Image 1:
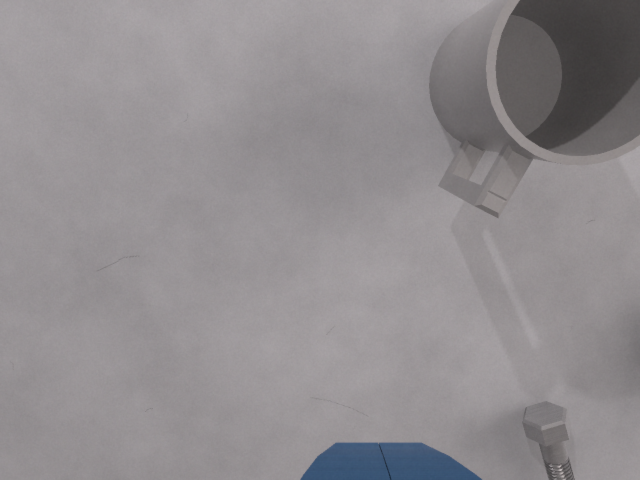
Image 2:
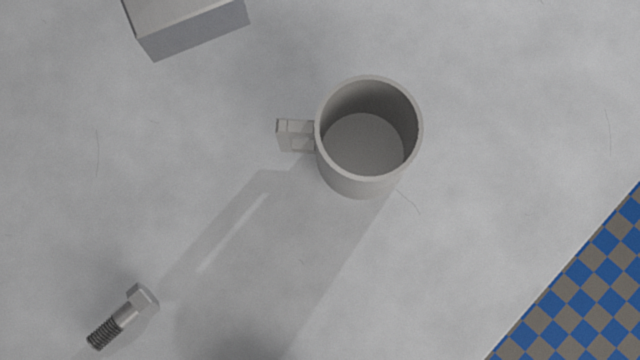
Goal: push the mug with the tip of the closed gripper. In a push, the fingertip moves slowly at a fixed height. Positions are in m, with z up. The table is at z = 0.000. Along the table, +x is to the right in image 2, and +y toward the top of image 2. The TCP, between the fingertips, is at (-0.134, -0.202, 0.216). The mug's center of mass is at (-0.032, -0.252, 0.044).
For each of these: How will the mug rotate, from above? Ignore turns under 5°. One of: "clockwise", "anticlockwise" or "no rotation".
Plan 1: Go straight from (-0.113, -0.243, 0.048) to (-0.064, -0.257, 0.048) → anticlockwise
